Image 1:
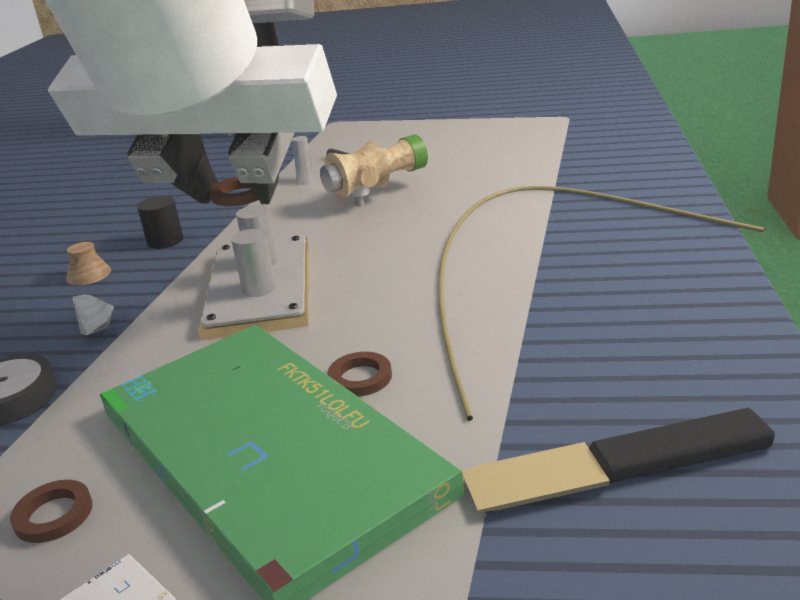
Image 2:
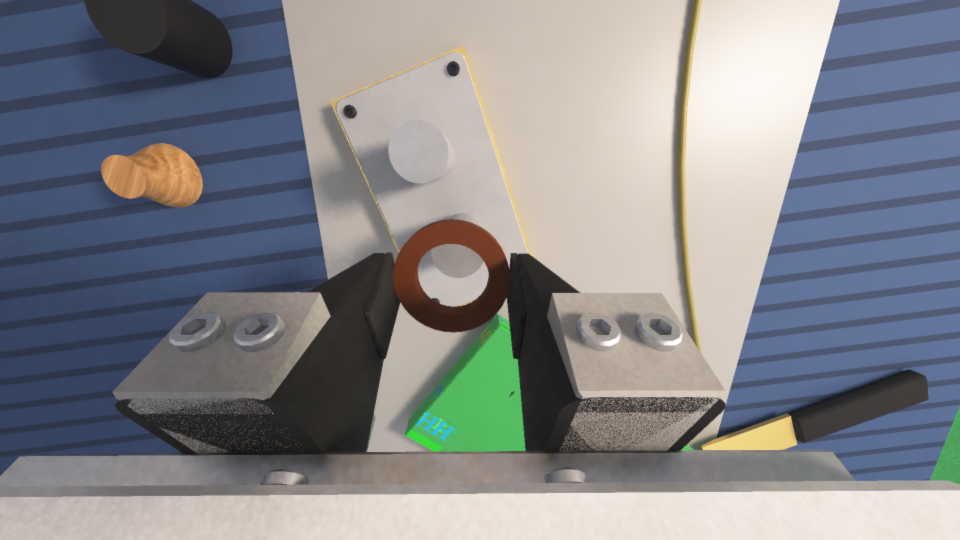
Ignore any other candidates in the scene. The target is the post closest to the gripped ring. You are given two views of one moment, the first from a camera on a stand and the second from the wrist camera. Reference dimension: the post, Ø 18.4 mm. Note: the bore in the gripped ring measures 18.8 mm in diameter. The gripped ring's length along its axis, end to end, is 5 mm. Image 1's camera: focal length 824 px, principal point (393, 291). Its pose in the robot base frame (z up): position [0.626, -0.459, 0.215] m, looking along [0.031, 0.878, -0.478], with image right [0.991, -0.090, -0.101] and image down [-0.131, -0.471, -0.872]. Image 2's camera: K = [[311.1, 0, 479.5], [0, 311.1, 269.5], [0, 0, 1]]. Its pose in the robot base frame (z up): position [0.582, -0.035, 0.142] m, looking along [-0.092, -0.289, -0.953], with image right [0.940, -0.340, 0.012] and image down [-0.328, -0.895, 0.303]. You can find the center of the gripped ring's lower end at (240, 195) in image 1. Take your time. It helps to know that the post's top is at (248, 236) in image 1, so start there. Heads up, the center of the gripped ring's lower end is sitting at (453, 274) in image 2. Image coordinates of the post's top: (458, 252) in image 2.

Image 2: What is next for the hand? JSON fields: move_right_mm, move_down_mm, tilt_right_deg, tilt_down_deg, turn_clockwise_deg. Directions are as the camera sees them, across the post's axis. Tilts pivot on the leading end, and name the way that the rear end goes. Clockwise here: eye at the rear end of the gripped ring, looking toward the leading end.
{"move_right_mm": 0.0, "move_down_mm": 0.0, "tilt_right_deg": 0, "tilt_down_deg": 0, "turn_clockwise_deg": 0}
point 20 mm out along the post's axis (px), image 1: (241, 201)
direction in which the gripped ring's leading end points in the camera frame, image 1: [0.10, 0.87, 0.48]
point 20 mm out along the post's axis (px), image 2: (454, 270)
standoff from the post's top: 23.2 mm
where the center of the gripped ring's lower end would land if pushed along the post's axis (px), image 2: (458, 252)
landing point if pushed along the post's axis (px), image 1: (248, 236)
